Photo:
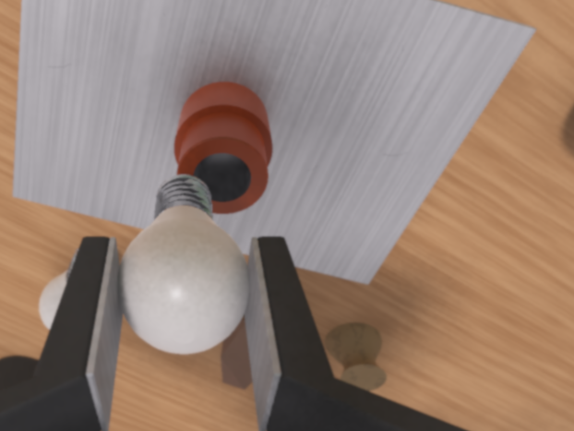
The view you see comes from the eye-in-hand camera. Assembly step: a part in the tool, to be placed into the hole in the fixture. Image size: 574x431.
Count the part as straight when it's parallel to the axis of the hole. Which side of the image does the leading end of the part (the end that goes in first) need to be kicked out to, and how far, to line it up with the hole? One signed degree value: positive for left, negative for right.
-5°
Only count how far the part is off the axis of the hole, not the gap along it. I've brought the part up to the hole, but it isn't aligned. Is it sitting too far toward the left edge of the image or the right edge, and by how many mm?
The left edge, 8.1 mm
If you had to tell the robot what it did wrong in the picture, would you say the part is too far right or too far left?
I'd say it's too far left.
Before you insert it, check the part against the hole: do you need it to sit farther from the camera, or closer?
Closer
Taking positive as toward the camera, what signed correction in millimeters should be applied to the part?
+1.8 mm
